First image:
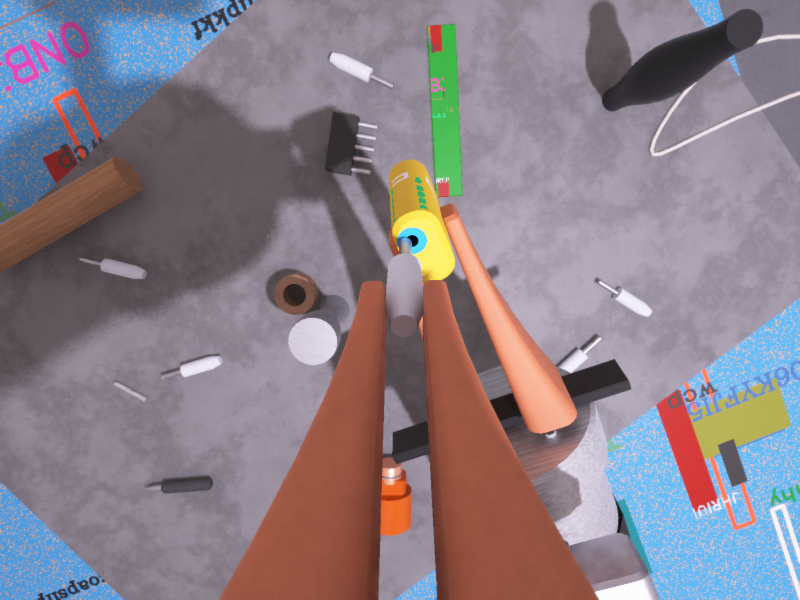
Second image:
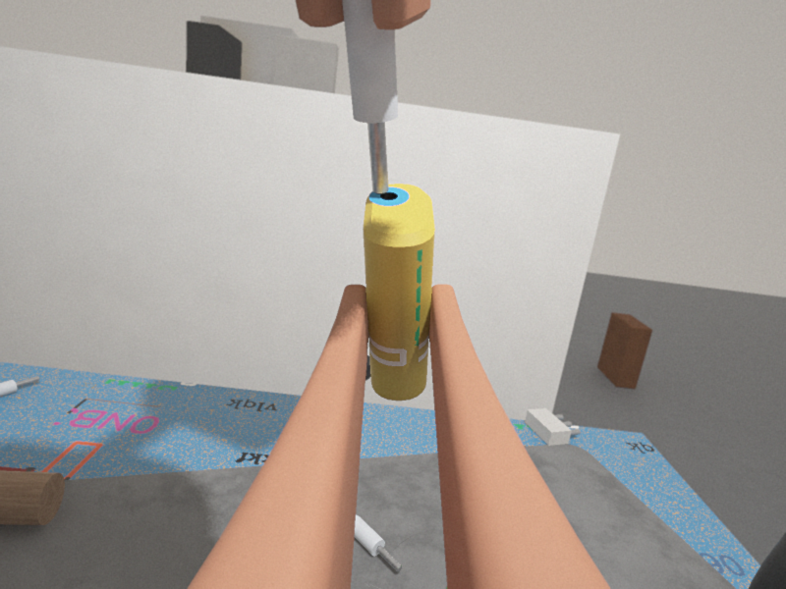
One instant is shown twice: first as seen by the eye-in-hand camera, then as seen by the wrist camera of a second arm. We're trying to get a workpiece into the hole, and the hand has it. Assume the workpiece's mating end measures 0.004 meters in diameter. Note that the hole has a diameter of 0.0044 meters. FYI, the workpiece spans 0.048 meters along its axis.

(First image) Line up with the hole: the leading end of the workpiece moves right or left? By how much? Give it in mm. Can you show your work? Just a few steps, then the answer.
Tip at [405, 242], hole at [412, 241]
Gap along the axis ≈ 0.8 mm
Pushed straight in, it lands at [405, 241]
Its miss has a component of 6.5 px left
Scale that way ≈ 3.06 px/mm
Offset = 6.5 / 3.06 = 2.1 mm
=> 2.1 mm right
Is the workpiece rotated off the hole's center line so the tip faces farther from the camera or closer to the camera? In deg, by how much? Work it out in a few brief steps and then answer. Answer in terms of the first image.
If it were straight, the workpiece would be seen about 27° from end-on
It's seen about 25° from end-on
Its rear end leans 27 - 25 = 2° closer to the camera, so its tip points farther from the camera
=> 2 deg farther
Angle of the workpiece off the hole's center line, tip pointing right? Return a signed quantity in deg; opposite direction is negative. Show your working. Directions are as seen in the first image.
Tip at [405, 242]
30 mm back along its center line: [404, 289]
If it were straight, that would be at [411, 292]
The difference has a component of 6.0 px left
At about 3.65 px/mm, that's 6.0 / 3.65 = 1.6 mm
Its rear end leans asin(1.6 / 30) = 3° that way, so its tip points right
=> 3
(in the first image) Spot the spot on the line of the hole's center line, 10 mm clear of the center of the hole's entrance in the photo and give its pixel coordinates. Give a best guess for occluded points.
[414, 255]
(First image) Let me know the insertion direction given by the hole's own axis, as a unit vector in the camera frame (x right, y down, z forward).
[-0.05, -0.55, 0.84]
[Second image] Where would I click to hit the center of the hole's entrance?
[389, 196]
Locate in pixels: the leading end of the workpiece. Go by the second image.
[380, 192]
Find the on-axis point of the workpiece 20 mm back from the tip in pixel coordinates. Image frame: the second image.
[375, 107]
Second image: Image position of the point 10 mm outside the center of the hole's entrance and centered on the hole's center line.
[388, 157]
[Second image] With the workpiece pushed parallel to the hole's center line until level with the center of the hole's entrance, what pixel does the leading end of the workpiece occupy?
[380, 194]
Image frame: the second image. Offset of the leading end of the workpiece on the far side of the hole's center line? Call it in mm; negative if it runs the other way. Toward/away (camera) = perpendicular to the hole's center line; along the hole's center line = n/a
0.8
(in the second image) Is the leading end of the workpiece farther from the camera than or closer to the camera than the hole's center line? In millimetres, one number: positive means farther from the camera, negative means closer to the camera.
0.8
